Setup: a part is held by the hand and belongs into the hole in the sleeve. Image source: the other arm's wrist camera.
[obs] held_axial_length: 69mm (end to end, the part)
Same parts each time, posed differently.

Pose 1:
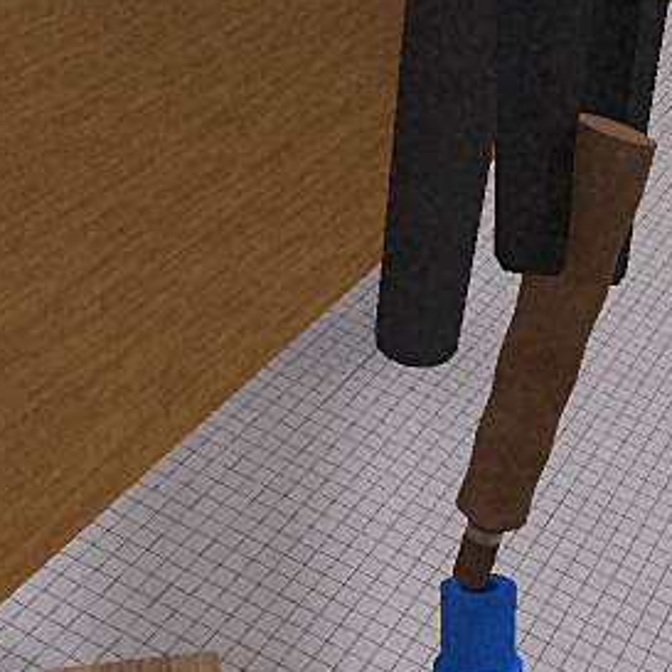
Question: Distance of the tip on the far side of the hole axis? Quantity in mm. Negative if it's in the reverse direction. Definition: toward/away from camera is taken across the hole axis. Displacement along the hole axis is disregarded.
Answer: -3.4
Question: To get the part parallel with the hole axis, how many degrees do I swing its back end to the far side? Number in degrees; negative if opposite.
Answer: 14
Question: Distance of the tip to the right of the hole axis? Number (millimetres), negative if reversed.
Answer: -1.5
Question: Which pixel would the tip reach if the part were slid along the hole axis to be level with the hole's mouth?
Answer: [469, 592]

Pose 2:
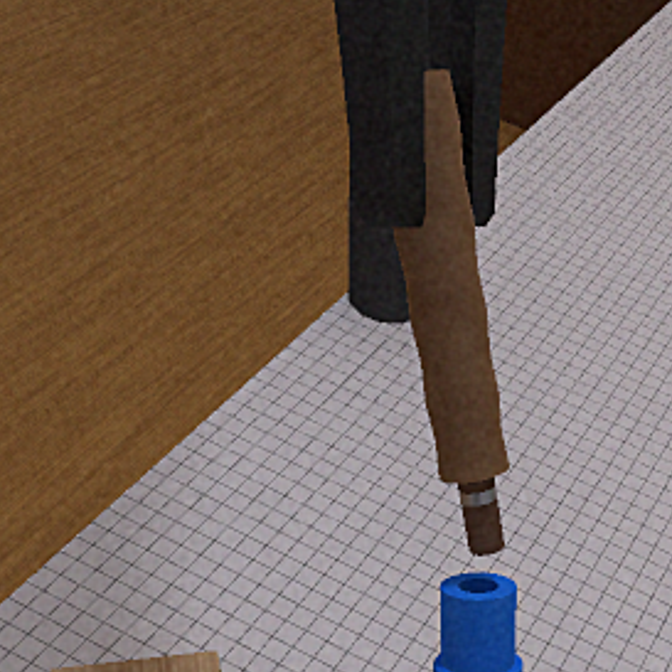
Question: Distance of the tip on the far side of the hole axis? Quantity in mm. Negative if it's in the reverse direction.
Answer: 0.8
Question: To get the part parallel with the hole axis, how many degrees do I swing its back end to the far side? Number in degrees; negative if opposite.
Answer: 1
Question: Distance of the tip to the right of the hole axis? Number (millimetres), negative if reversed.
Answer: 1.5
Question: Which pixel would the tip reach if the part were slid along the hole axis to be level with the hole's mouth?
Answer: [486, 584]

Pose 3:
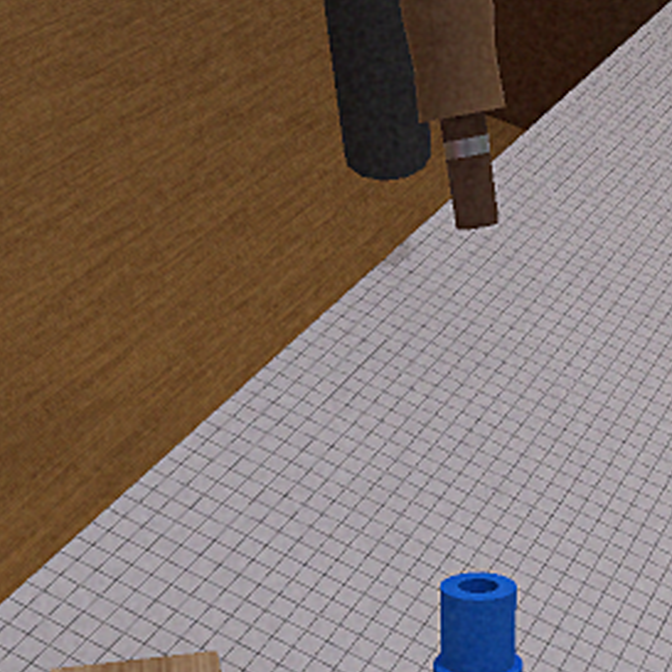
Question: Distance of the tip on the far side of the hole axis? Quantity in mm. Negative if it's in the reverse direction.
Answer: -2.1
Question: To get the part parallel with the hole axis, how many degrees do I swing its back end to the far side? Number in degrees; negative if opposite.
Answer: 5
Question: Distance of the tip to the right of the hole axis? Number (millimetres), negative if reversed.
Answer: -0.2
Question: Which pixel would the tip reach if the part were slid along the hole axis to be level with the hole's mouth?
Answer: [477, 589]
